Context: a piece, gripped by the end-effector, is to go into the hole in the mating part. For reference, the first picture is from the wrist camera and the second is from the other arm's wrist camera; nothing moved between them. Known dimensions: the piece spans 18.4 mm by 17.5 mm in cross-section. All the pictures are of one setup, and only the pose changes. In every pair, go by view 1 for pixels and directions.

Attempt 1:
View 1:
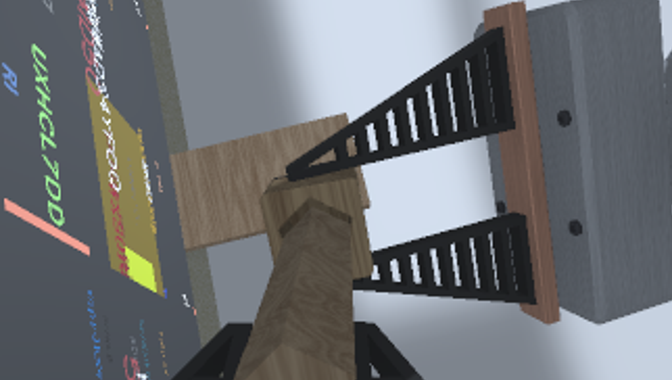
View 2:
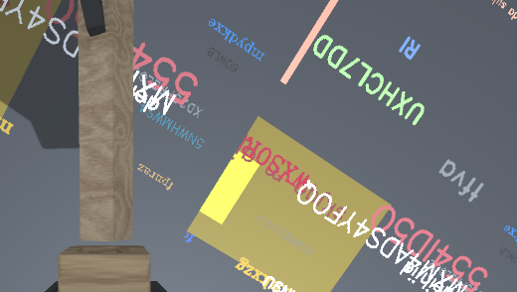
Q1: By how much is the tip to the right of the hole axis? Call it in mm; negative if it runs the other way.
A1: 0.8
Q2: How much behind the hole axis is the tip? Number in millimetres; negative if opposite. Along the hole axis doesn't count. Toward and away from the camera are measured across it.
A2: 0.0
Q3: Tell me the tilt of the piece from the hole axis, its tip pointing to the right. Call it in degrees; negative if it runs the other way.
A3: 0
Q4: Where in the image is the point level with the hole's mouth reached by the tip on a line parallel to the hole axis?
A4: (319, 236)
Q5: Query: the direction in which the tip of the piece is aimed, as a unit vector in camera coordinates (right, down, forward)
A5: [0.04, -0.24, 0.97]
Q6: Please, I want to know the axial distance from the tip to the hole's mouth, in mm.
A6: 3.7 mm

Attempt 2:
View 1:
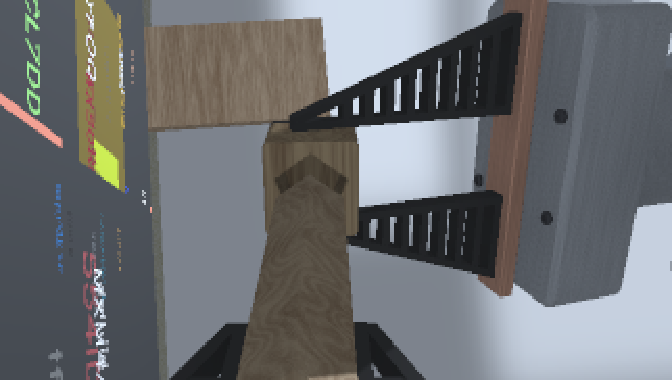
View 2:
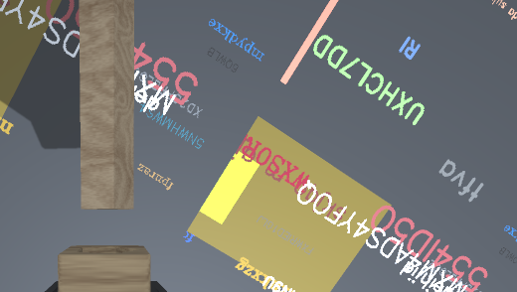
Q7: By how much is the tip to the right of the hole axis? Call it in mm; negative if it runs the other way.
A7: 0.0
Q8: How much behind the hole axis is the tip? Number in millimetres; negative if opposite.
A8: 0.0
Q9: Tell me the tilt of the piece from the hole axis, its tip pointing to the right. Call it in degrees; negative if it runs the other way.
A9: 0
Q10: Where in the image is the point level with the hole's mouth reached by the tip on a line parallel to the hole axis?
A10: (311, 191)
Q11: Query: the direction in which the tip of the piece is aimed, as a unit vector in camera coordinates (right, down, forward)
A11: [0.01, -0.38, 0.92]
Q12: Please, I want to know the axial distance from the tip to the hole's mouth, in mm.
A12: 14.1 mm
